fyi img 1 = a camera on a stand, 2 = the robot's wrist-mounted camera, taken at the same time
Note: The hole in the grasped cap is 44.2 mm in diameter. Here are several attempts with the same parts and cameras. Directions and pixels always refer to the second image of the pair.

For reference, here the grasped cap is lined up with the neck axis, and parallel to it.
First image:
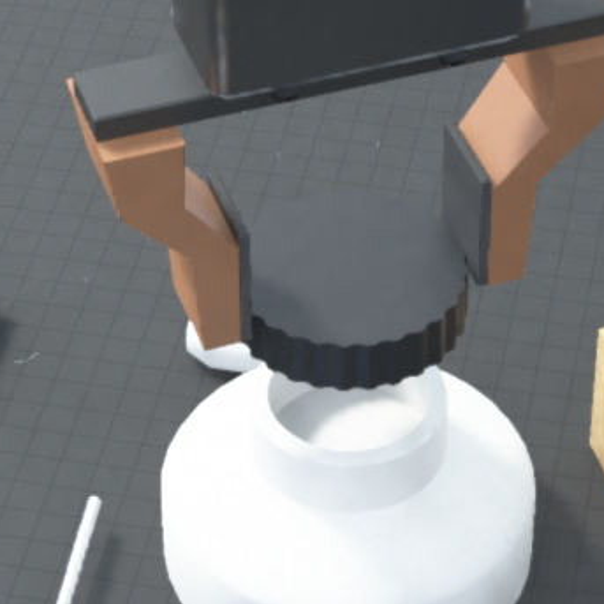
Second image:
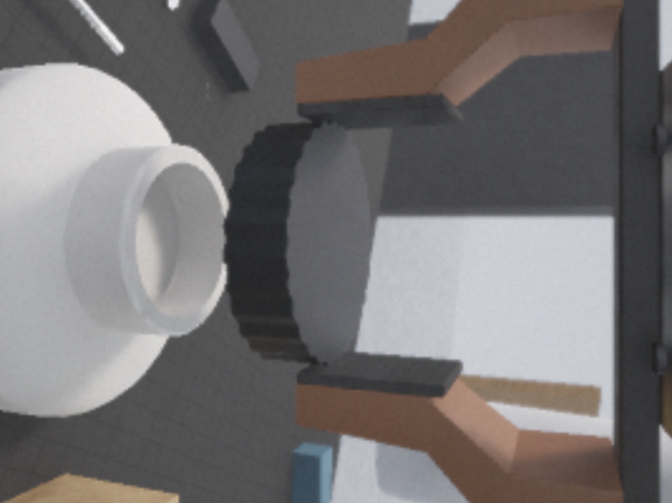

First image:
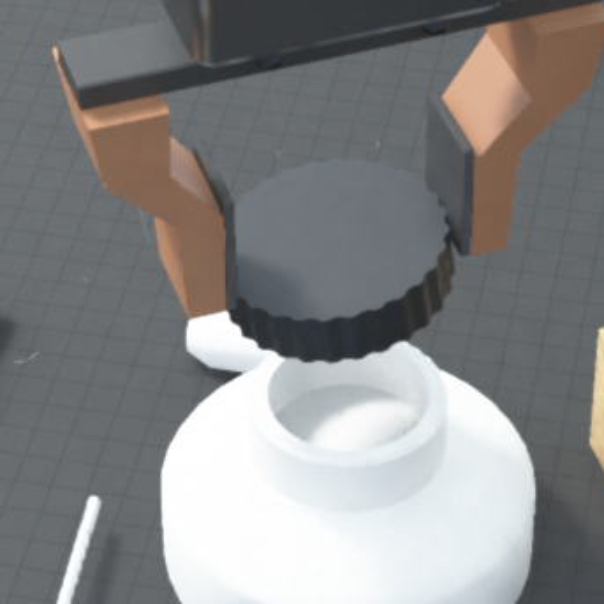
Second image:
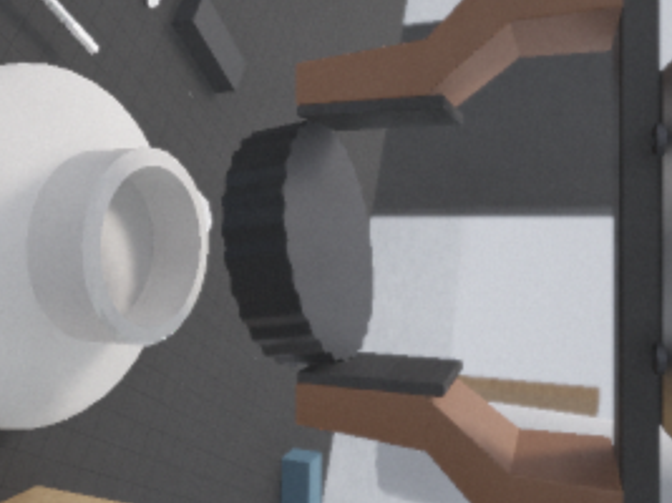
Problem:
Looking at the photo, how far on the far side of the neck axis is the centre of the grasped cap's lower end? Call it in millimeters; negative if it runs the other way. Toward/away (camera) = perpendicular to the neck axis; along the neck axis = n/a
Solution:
6.5
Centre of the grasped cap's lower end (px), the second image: [282, 246]
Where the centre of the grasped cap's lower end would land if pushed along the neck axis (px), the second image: [174, 244]

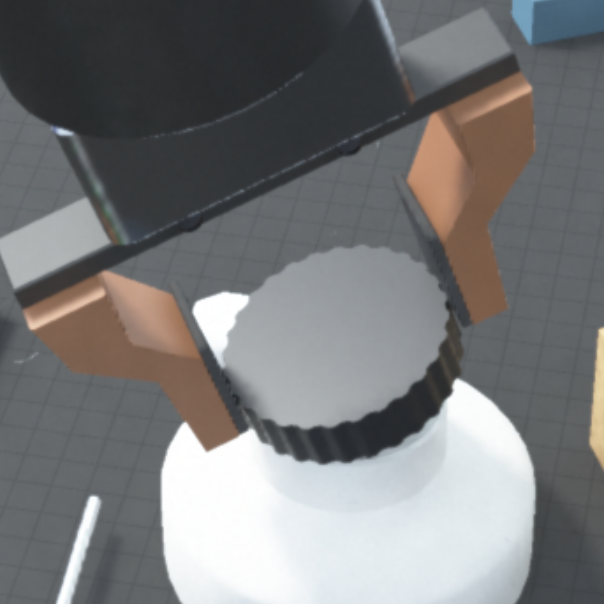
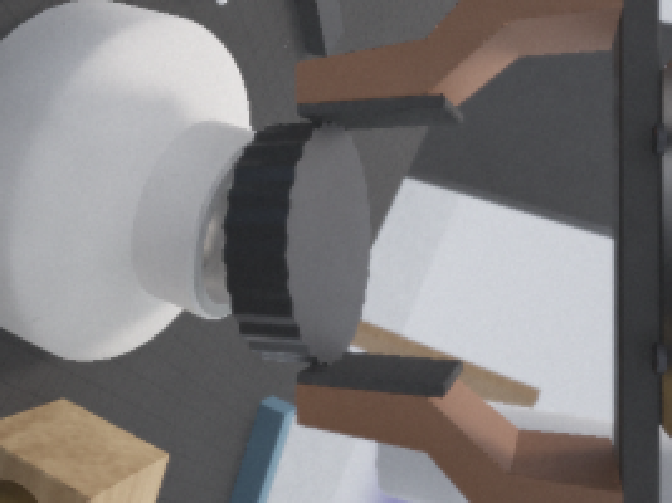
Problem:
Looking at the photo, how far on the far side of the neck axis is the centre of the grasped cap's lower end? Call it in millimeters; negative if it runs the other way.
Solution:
-3.8
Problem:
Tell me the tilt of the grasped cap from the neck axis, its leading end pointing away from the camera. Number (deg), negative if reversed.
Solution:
4.0
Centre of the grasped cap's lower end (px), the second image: [282, 241]
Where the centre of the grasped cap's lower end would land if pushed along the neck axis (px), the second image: [242, 227]
